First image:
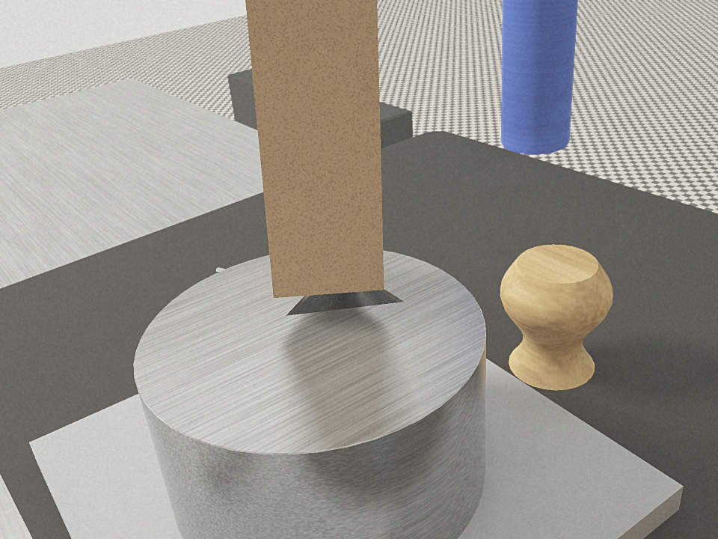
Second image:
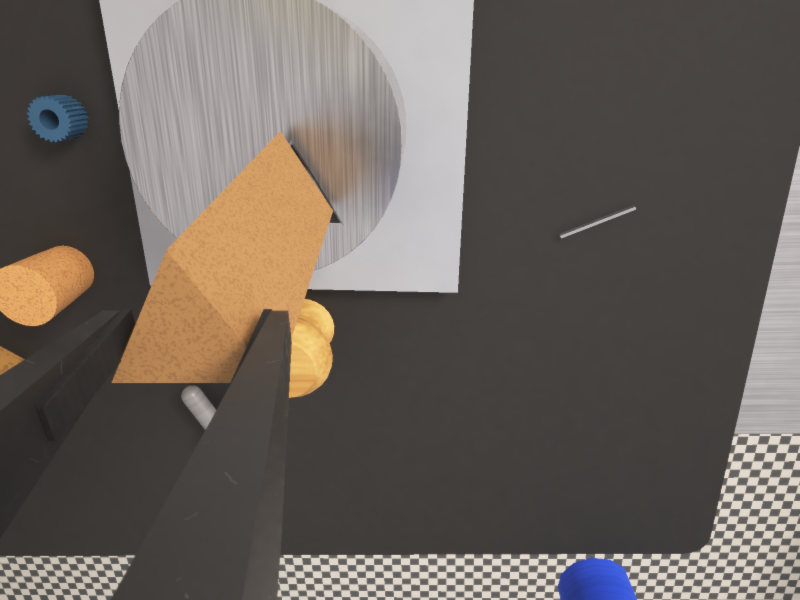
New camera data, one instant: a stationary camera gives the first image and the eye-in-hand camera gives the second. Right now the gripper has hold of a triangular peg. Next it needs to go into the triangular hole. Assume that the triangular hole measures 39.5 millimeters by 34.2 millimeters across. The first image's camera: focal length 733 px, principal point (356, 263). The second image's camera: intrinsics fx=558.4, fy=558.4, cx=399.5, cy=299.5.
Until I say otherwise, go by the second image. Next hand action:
Tilt the triangular peg's rear end 2 deg left and 5 deg up in the image, pivoting on its tip. Move the triangular peg 2 mm right and 7 mm down in the image. Then push it straight in.
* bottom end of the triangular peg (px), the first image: (327, 279)
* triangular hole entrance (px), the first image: (342, 291)
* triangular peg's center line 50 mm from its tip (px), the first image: (319, 145)
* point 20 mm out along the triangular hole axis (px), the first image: (337, 243)
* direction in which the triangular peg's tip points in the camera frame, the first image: [0.04, 0.91, 0.42]
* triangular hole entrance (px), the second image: (294, 197)
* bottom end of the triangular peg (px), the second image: (285, 185)
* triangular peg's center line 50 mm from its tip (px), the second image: (259, 227)
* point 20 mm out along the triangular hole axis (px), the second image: (284, 208)
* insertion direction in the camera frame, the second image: [0.04, -0.39, 0.92]
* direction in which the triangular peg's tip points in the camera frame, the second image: [0.00, -0.47, 0.88]
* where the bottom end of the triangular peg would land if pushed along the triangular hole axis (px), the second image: (290, 181)
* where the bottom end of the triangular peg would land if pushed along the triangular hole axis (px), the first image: (329, 299)
